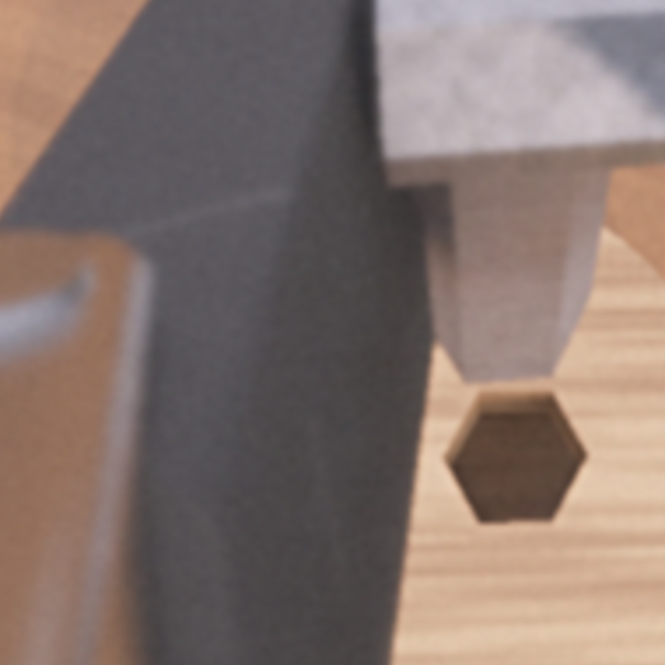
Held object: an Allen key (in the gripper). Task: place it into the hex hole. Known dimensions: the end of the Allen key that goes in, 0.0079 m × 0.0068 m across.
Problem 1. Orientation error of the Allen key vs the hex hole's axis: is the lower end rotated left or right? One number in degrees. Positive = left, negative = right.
0

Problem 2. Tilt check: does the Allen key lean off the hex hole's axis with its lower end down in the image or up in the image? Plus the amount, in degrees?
0°

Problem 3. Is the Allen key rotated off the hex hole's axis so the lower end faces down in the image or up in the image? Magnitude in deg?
0°

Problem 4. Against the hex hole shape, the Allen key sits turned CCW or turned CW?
CCW

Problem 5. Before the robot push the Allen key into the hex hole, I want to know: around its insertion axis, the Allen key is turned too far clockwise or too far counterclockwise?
Too far counterclockwise

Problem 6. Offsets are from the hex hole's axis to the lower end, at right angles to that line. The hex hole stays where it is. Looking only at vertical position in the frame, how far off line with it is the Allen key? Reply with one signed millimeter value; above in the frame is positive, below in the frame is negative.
+1 mm

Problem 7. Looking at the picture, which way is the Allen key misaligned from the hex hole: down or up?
Up
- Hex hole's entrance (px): (515, 456)
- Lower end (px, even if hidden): (504, 305)
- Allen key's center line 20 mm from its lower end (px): (505, 213)

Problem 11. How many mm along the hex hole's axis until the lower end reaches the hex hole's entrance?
Can't tell exactly when looking along the axis: about 28 to 48 mm. A side view would settle it.
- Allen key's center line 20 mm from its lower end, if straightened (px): (506, 214)
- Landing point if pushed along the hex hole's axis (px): (499, 438)
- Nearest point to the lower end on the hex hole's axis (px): (524, 328)
